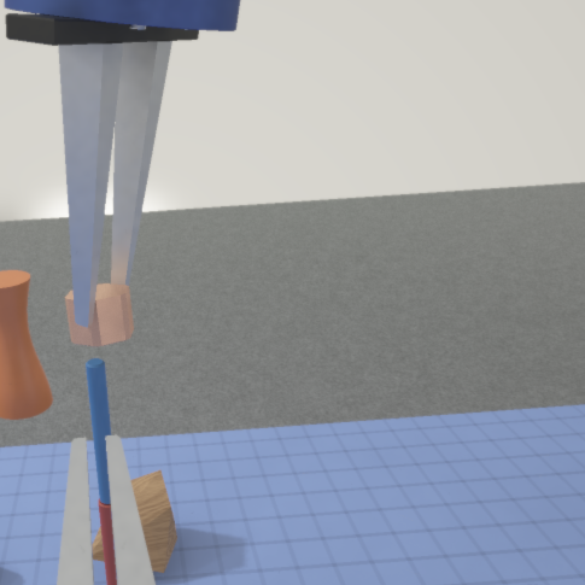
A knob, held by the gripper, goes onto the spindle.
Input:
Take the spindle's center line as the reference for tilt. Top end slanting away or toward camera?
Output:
away
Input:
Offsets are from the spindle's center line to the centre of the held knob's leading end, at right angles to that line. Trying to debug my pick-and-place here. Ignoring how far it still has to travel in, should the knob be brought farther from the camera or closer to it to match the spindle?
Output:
Farther
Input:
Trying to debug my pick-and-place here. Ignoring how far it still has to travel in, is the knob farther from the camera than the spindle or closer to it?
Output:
Closer
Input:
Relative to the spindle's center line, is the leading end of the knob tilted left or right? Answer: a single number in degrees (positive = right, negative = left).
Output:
2
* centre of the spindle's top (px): (94, 361)
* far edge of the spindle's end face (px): (94, 358)
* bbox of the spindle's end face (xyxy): [87, 358, 102, 365]
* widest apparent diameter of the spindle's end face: 15 px
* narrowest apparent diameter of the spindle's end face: 7 px
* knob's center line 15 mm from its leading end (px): (98, 298)
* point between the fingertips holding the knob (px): (101, 311)
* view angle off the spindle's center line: 64 degrees
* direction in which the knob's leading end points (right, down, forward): [0.11, 0.95, 0.30]
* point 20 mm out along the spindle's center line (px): (90, 315)
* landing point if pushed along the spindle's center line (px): (105, 362)
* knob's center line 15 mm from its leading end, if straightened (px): (99, 300)
